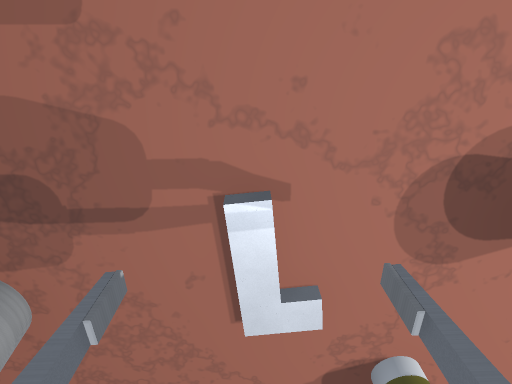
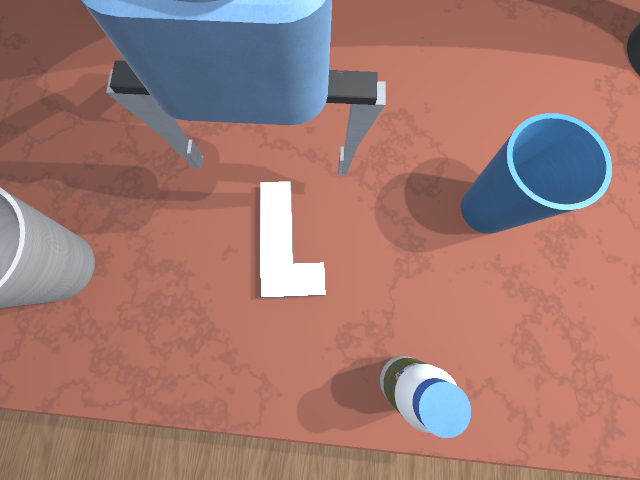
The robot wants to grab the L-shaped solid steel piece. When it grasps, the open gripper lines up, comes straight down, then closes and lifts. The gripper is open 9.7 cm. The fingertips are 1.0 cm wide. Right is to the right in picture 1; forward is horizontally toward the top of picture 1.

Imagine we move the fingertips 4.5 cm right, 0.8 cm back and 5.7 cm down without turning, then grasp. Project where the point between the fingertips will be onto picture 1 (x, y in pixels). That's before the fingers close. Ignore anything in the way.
[331, 220]

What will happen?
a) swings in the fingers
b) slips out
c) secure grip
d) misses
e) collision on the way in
e

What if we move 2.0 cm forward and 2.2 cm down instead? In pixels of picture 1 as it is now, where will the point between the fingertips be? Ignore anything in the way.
[253, 203]
